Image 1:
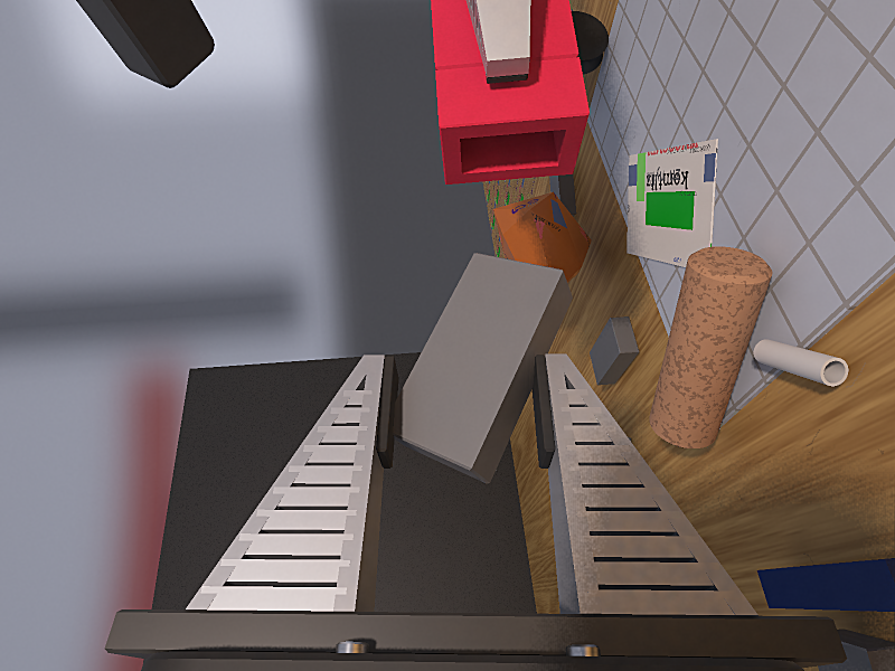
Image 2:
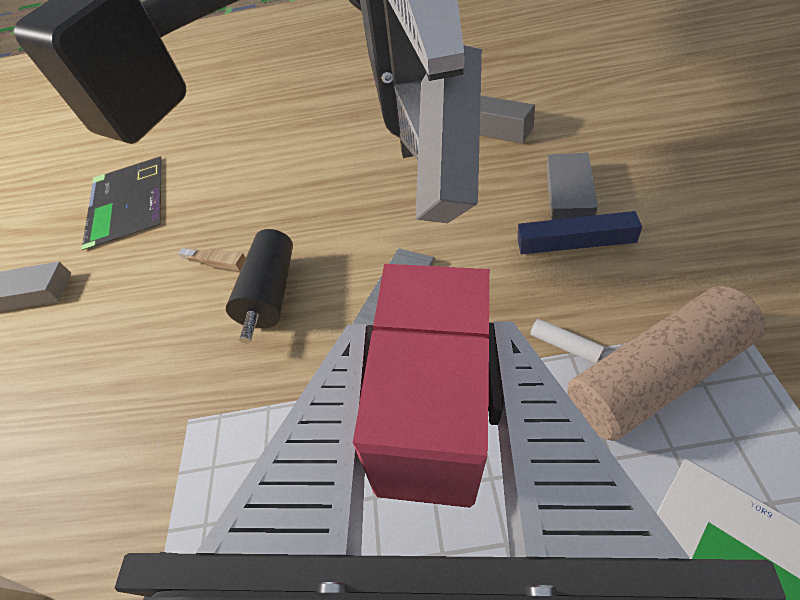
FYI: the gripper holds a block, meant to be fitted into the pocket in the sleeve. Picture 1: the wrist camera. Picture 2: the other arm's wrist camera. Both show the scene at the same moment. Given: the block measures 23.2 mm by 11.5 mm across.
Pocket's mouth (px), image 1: [511, 152]
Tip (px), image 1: [523, 273]
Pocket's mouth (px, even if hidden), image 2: [436, 308]
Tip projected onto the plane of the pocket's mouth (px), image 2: [436, 307]

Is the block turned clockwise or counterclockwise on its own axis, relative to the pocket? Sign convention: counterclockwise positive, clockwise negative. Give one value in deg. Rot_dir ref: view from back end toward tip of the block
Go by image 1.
21
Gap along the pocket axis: 35 mm
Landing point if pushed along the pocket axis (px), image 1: [509, 152]

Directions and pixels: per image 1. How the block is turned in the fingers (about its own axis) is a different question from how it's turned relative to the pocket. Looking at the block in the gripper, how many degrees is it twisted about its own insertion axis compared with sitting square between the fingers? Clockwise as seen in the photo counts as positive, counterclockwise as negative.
-22°

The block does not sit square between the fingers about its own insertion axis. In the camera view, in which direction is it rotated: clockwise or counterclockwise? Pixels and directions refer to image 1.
Counterclockwise
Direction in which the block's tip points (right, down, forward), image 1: [0.44, -0.84, 0.31]
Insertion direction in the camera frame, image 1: [-0.06, -0.94, 0.34]
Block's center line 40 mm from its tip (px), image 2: [448, 89]
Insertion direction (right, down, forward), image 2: [-0.12, 0.80, -0.58]
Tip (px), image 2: [444, 213]
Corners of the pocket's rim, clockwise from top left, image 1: [459, 138], [566, 129], [558, 165], [461, 173]
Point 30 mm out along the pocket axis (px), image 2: [443, 225]
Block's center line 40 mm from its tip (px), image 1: [450, 423]

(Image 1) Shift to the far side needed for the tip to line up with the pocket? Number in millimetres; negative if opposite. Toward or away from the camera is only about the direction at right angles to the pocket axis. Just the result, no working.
0

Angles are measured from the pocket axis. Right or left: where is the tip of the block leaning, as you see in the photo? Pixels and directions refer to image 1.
right

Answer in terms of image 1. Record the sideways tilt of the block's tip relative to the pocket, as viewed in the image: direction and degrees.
Right, 29°
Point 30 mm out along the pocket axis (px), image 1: [523, 255]
